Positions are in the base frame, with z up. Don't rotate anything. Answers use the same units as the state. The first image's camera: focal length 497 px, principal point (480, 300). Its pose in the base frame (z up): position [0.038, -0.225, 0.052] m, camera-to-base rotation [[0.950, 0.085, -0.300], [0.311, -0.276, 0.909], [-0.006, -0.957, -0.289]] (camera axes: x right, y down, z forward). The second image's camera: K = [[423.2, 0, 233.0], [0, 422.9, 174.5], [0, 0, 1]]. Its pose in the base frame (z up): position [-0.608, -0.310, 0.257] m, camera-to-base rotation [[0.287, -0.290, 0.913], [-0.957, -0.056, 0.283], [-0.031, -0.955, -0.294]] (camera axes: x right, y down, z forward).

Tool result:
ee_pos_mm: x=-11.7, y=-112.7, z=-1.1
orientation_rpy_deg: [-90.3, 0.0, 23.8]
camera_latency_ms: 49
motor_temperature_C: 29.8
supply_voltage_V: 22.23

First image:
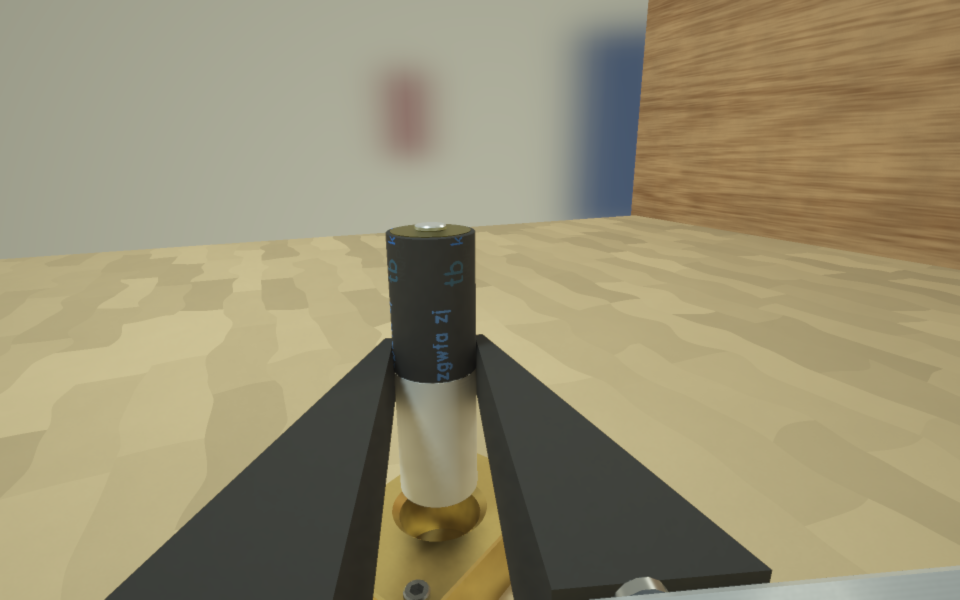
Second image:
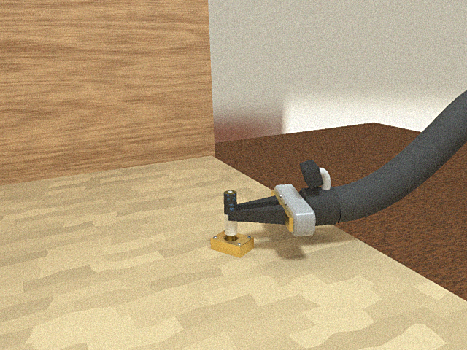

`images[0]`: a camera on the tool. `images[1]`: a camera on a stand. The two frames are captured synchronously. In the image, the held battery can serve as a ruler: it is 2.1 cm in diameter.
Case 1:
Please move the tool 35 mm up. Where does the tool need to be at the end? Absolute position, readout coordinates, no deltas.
x=-11.7, y=-112.7, z=33.9
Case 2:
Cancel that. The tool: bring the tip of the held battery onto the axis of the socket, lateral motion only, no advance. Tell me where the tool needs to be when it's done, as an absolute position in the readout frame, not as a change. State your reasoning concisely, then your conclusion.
Now at x=-11.7, y=-112.7, z=-1.1
Move by x=-0.2, y=0.3, z=0.0
x: -11.7 - 0.2 = -11.9
y: -112.7 + 0.3 = -112.4
z: -1.1 + 0.0 = -1.1
=> x=-11.9, y=-112.4, z=-1.1
